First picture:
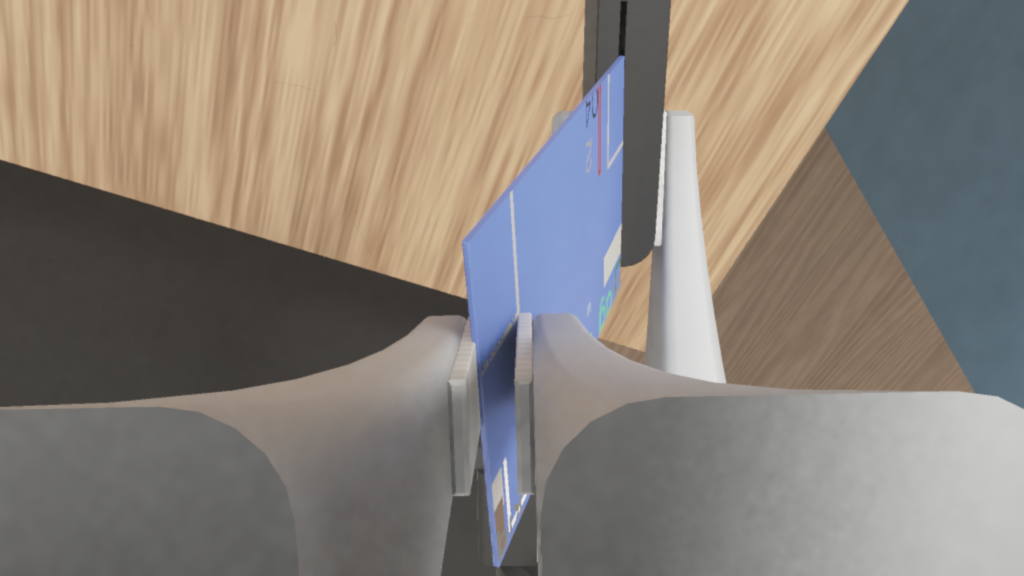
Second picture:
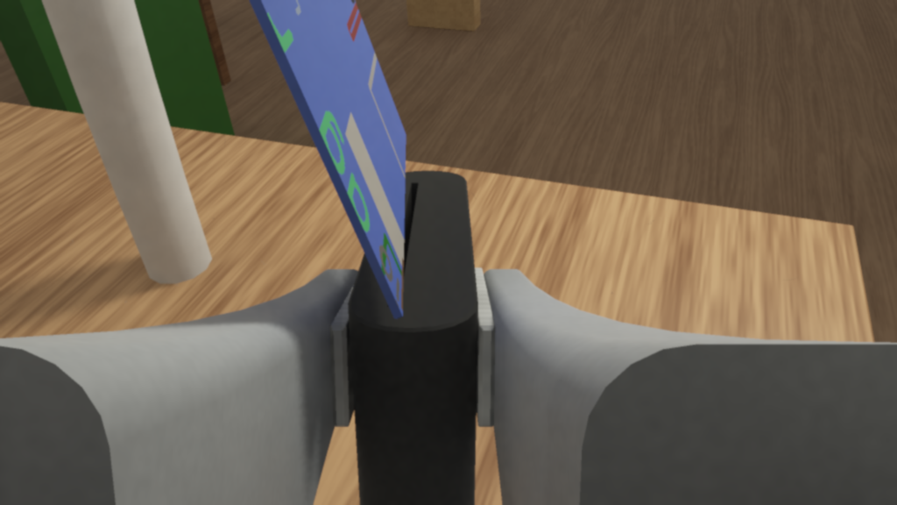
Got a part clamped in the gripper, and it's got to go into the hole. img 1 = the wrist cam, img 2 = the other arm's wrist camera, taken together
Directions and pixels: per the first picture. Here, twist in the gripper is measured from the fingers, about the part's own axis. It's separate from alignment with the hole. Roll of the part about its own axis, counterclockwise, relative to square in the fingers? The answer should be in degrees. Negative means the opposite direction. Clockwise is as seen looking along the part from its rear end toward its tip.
1.5
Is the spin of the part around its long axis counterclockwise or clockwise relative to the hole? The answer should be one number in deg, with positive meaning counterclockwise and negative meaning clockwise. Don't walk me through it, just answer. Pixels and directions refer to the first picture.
1.4
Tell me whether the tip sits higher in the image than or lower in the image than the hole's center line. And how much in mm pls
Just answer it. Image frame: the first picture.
Lower, 9.6 mm
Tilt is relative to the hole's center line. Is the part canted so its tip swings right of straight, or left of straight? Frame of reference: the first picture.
Right
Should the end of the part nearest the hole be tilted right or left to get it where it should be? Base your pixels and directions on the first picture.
left
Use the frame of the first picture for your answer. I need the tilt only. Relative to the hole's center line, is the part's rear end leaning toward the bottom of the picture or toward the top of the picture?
Down
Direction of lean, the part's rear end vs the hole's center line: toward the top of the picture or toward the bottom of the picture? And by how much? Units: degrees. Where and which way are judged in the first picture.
Down, 9.2 degrees
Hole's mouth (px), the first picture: (618,130)
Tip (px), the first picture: (620,179)
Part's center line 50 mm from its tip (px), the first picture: (558,290)
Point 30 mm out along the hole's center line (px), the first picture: (636,158)
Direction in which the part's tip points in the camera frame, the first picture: [0.32, -0.49, 0.81]
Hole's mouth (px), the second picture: (406,229)
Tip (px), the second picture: (402,204)
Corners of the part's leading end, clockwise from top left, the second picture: (401,140), (406,138), (403,310), (395,312)
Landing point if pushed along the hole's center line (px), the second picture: (403,252)
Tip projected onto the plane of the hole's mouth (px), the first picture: (616,172)
